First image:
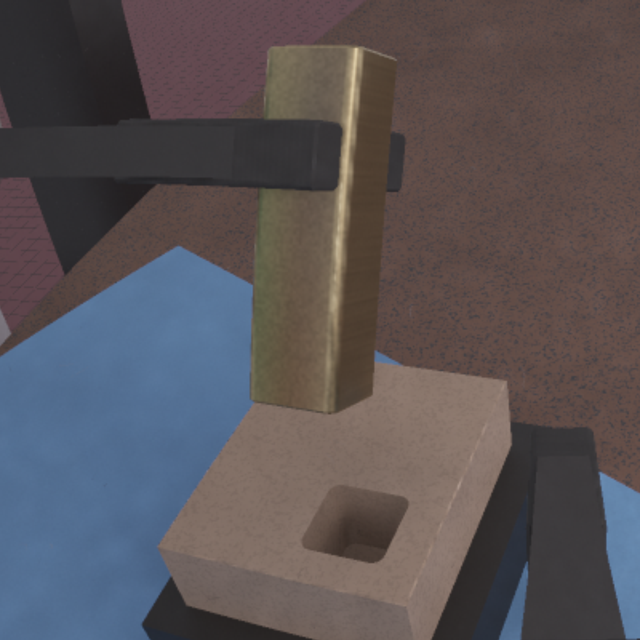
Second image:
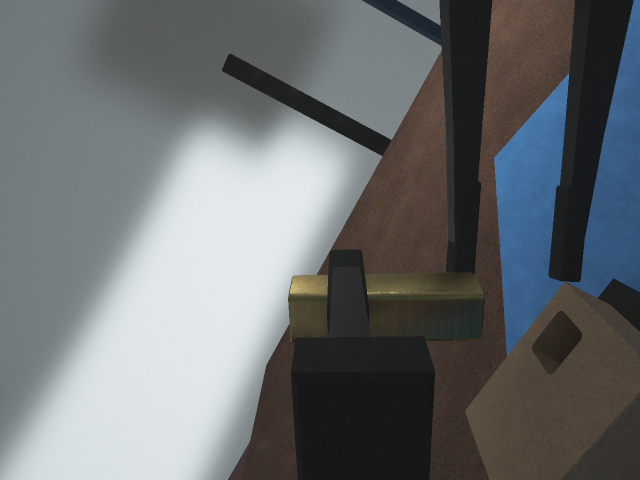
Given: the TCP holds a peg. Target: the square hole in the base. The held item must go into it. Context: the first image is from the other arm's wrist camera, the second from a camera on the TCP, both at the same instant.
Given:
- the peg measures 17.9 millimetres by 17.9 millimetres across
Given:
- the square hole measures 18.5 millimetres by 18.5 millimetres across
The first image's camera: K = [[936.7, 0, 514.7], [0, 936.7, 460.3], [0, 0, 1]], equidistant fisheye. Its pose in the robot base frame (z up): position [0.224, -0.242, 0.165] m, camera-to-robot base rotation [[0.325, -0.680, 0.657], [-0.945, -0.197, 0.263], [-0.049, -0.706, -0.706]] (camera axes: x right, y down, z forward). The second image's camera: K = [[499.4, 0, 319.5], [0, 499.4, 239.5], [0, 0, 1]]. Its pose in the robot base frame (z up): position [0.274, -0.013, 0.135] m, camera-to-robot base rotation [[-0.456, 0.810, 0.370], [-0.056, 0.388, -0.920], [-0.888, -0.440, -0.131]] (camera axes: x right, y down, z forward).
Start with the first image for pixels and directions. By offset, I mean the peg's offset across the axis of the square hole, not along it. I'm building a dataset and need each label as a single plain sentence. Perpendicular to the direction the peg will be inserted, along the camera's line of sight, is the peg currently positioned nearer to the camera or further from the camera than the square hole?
It is positioned further from the camera.

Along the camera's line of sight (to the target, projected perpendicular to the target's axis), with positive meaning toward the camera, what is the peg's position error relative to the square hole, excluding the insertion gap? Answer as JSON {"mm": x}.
{"mm": -1.6}

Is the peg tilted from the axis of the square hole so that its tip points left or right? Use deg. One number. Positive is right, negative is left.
-15.9

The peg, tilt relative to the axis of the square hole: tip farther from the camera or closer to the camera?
Closer

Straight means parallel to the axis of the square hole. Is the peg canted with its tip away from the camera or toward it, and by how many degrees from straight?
Tip toward the camera, 24.9°

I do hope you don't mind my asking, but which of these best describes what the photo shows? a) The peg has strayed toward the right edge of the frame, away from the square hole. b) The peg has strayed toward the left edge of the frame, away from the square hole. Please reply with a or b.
b
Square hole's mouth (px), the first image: [355, 522]
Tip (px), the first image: [312, 398]
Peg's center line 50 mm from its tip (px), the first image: [328, 119]
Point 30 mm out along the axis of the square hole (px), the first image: [327, 413]
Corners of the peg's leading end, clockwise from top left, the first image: [248, 401], [293, 383], [373, 395], [333, 415]
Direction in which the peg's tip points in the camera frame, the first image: [-0.09, 0.95, 0.29]
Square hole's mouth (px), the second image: [555, 341]
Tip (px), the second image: [476, 305]
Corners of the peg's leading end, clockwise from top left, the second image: [471, 271], [485, 293], [481, 341], [468, 315]
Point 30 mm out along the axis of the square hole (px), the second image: [482, 305]
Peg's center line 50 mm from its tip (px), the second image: [327, 307]
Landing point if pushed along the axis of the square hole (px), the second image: [558, 346]
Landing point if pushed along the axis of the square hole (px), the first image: [344, 519]
